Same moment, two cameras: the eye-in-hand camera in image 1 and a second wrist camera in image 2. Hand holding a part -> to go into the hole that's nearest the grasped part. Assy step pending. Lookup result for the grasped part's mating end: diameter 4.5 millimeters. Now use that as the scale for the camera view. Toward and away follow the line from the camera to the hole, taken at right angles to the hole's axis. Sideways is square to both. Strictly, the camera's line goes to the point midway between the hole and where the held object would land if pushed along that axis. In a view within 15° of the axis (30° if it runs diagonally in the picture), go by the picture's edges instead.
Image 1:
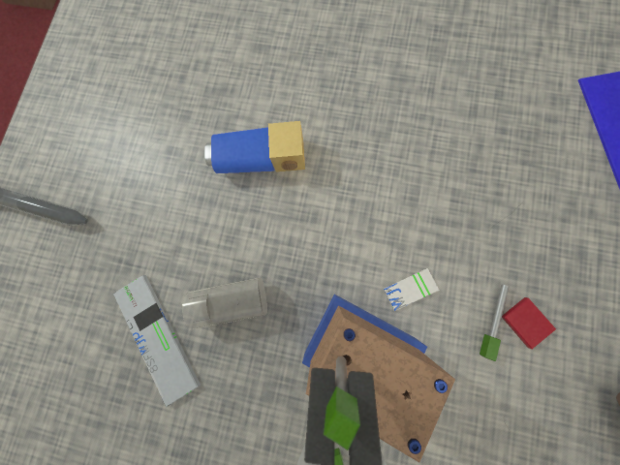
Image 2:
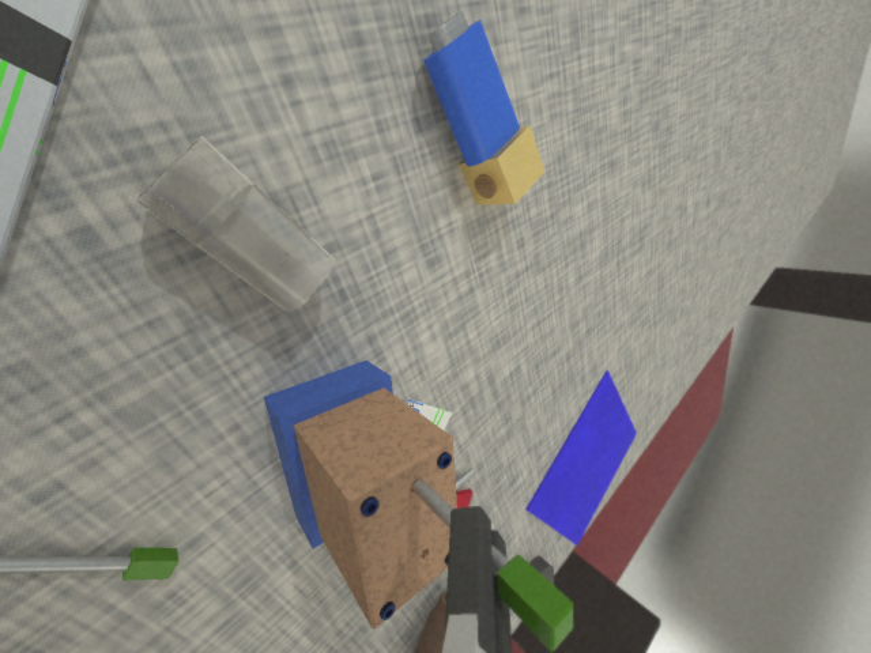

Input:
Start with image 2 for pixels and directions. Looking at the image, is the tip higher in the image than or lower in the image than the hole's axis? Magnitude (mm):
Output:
0.2 mm higher
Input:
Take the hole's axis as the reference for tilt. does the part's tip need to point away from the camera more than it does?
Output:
no
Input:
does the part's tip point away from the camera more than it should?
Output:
yes
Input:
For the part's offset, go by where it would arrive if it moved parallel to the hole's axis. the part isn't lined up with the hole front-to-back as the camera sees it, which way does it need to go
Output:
back, away from the camera
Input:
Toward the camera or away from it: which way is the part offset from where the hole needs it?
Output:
Toward
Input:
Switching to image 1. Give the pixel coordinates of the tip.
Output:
(341, 361)
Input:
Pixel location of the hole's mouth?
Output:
(346, 360)
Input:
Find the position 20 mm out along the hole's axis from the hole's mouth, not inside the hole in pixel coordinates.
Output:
(350, 377)
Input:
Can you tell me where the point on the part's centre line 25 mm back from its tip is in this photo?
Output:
(341, 385)
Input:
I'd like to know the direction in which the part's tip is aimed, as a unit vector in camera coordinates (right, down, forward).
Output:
[0.12, 0.15, 0.98]
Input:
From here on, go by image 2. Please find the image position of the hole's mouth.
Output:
(417, 485)
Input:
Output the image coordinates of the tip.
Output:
(418, 485)
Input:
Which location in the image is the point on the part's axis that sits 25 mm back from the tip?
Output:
(472, 539)
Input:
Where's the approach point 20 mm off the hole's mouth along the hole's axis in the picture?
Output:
(459, 527)
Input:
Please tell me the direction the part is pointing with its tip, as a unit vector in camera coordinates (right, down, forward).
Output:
[-0.59, -0.19, 0.79]
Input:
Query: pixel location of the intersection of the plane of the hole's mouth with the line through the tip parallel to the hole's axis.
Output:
(414, 481)
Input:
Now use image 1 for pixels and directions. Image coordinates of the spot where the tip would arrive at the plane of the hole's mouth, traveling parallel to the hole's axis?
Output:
(340, 359)
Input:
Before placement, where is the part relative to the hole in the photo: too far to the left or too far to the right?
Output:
It's too far to the left.
